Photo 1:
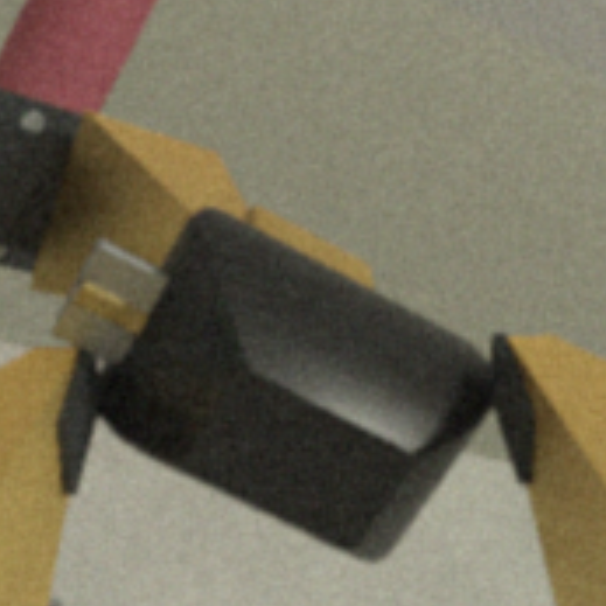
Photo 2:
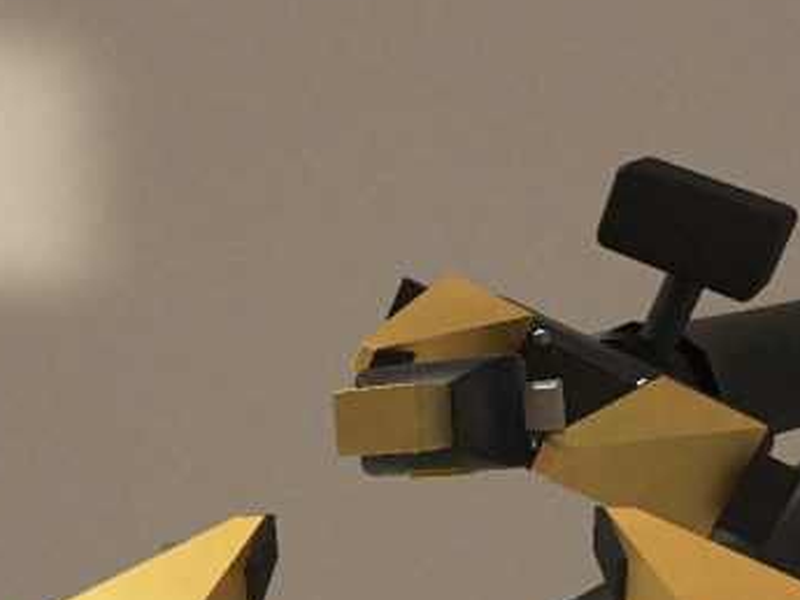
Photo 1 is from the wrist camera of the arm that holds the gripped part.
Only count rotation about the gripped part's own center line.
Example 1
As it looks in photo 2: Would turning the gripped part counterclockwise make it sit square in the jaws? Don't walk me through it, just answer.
No

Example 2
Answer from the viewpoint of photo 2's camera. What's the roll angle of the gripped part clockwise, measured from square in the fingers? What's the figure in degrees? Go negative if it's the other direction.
-31
